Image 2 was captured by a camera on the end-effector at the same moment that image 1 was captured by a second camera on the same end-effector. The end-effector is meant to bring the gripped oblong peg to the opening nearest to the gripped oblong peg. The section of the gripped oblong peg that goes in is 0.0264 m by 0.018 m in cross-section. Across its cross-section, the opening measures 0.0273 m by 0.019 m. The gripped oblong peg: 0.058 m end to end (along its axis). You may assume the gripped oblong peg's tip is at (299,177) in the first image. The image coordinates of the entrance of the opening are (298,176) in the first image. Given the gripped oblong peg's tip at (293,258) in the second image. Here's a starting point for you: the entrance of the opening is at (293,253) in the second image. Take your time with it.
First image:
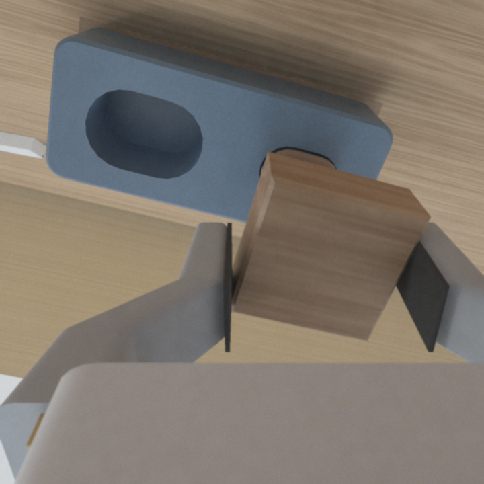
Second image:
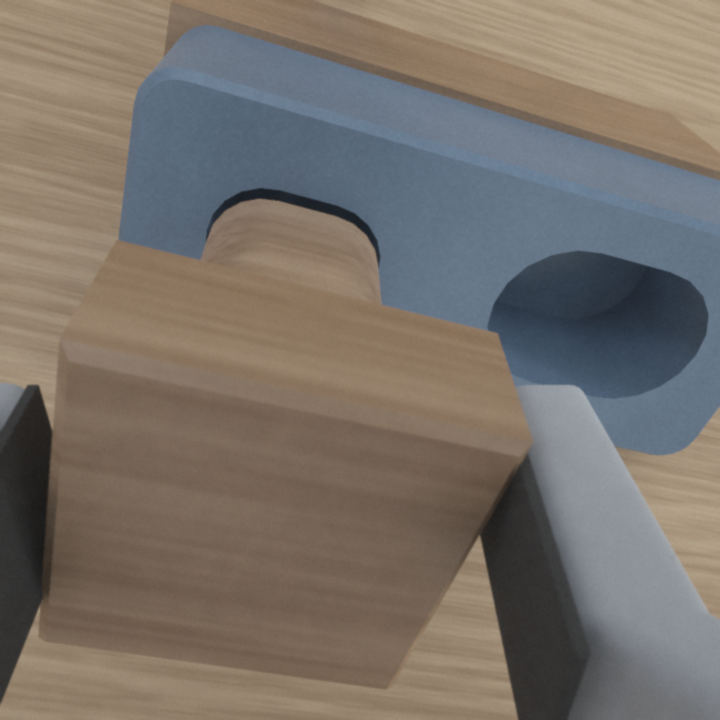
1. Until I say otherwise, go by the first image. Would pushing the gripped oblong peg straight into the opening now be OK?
Yes. It's lined up and straight, so slide it straight in.
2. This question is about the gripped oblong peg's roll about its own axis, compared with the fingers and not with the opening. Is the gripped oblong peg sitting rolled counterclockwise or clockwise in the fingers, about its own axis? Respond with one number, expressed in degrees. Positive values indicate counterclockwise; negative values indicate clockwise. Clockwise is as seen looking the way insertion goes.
-15.3
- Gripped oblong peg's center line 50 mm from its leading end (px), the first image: (320,252)
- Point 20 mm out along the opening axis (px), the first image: (305,200)
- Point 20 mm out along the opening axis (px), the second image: (286,322)
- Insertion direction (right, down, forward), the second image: [-0.03, -0.57, 0.82]
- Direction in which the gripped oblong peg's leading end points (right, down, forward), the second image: [-0.03, -0.57, 0.82]
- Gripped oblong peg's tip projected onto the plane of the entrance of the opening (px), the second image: (293,254)
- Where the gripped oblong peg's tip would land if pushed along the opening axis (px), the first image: (298,175)
